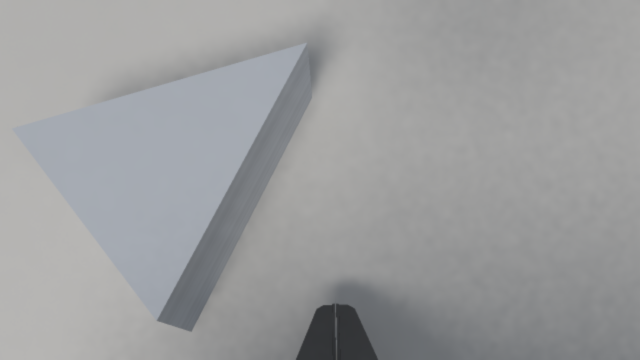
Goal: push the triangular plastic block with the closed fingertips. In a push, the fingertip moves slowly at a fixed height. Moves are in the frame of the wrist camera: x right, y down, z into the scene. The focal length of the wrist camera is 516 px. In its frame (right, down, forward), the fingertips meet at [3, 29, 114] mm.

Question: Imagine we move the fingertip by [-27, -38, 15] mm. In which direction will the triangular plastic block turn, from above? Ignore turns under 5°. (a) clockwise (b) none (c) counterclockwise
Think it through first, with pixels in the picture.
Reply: The push goes from [335, 310] to [228, 145].
In the picture, it goes mostly up.
The center of mass is at [178, 175]. Projected to the push's height, it's at [183, 182].
The push's line passes right of the center of mass.
Pushing up, right of the center of mass, turns it counterclockwise.
Answer: c

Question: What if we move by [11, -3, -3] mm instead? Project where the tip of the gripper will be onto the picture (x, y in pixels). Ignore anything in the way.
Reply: [385, 300]

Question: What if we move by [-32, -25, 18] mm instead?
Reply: [209, 194]
